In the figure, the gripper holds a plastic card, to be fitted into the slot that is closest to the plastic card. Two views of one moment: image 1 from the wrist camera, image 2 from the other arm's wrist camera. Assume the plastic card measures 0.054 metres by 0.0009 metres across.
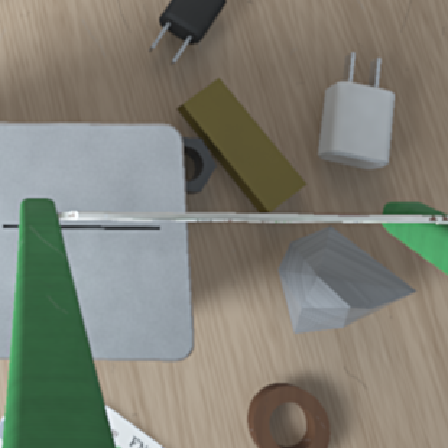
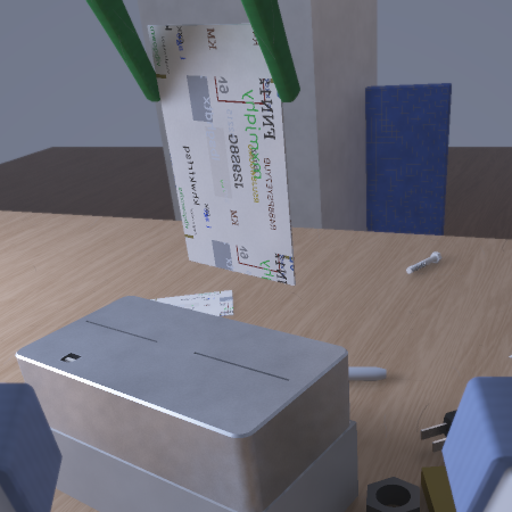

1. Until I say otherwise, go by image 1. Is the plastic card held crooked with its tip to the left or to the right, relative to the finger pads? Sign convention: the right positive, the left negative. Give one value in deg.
-2
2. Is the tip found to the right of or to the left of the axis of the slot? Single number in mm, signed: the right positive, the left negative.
7
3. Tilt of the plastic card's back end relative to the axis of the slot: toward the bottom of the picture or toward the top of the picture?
down
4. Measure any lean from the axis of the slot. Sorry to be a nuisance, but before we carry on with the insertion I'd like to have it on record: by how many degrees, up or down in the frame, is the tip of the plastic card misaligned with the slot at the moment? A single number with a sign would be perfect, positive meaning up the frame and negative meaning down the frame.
+3°
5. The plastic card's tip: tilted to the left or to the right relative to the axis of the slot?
left
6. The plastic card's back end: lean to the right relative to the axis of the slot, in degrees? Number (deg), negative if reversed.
2
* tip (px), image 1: x=125, y=218
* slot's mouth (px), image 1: x=81, y=227
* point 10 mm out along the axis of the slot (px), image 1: x=85, y=226
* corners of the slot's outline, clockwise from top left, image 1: x=5, y=224, x=157, y=226, x=157, y=229, x=5, y=228
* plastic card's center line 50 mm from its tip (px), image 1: x=188, y=218
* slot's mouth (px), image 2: x=239, y=365
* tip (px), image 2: x=239, y=272
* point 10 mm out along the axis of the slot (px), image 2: x=236, y=345
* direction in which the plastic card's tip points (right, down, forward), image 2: [0.09, 0.79, 0.60]
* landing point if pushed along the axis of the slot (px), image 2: x=251, y=368
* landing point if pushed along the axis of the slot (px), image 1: x=100, y=225
